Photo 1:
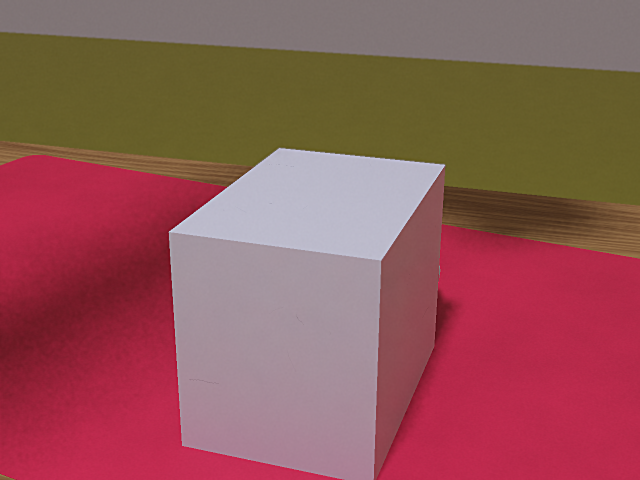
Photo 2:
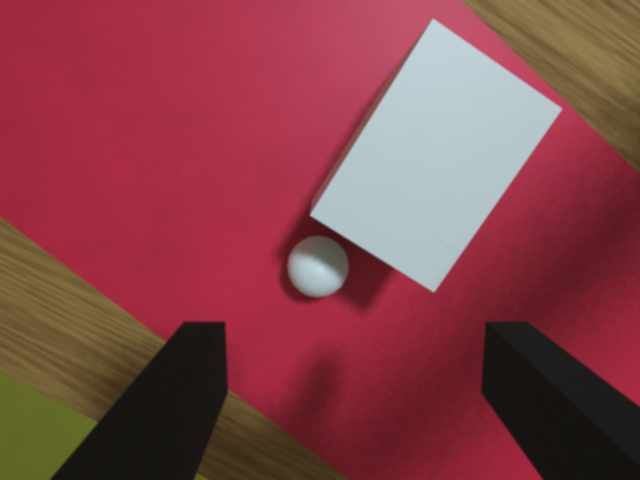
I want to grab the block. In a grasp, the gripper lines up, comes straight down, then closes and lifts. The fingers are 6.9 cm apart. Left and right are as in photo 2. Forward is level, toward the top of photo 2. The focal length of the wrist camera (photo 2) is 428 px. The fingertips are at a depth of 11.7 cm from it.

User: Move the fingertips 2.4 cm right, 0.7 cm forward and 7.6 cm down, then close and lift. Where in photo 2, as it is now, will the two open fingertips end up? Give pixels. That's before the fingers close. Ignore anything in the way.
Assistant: (317, 265) and (472, 265)

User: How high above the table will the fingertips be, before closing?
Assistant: 6.8 cm

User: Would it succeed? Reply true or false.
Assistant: false

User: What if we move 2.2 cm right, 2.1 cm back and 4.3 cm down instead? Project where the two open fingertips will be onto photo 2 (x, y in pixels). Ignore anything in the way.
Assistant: (311, 356) and (492, 356)

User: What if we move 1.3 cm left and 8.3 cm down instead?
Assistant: (236, 276) and (385, 276)

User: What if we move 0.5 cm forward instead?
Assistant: (227, 338) and (481, 338)

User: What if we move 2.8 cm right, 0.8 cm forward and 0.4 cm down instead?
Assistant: (330, 321) and (577, 321)

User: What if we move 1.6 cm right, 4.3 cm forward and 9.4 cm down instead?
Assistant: (298, 182) and (444, 182)

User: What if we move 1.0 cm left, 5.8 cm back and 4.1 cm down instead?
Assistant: (229, 446) and (405, 446)
